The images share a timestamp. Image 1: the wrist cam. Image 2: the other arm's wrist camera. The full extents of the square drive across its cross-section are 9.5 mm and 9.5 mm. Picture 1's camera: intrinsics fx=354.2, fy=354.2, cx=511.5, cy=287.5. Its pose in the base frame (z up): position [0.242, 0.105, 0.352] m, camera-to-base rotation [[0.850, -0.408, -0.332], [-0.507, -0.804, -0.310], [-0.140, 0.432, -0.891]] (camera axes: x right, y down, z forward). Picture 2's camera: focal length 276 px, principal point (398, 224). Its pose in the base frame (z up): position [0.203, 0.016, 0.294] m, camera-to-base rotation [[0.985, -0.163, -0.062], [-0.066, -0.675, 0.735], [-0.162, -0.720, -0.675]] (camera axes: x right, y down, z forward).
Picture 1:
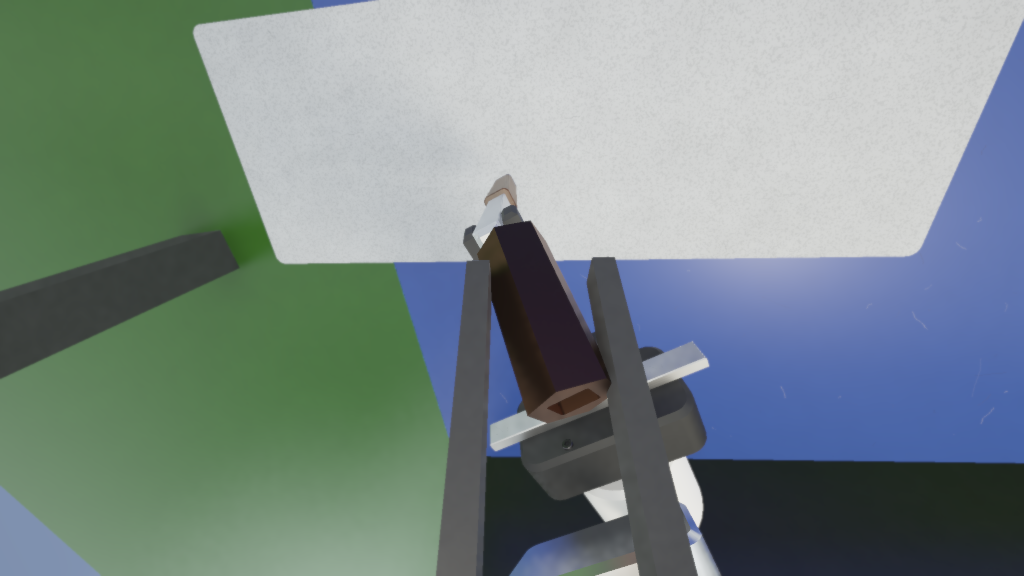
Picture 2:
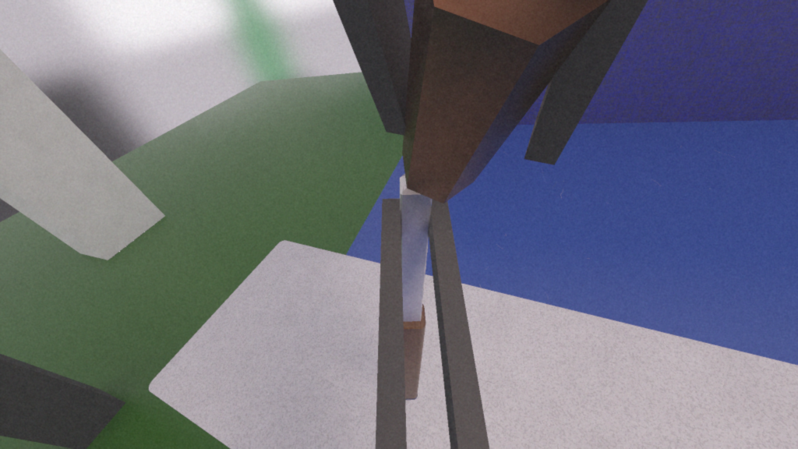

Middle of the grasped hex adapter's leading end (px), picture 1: (511, 246)
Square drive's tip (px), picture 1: (491, 241)
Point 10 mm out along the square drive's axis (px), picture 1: (489, 249)
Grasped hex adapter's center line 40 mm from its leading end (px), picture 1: (559, 365)
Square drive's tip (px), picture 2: (415, 179)
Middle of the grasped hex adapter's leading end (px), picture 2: (437, 167)
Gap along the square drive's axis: 6 mm
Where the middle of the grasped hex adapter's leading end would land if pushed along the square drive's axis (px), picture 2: (435, 185)
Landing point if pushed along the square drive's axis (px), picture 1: (511, 241)
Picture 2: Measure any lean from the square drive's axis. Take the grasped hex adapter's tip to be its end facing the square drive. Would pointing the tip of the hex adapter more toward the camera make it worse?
No
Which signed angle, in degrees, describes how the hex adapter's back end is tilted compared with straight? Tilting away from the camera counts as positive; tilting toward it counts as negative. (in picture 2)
-33.7°
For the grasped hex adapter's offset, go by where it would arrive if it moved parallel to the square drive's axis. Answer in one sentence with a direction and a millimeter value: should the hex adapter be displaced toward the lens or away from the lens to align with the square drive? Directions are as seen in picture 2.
It should be displaced 2 mm away from the lens.
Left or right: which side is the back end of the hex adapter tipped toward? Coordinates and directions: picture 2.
Right
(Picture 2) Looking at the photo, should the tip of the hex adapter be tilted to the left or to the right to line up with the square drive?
To the right.
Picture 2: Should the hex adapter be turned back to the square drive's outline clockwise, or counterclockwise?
clockwise
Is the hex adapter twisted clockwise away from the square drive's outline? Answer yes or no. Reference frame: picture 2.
No
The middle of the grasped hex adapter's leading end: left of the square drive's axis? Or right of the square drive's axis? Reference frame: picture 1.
Right
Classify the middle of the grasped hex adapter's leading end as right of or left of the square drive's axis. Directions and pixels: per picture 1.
Right
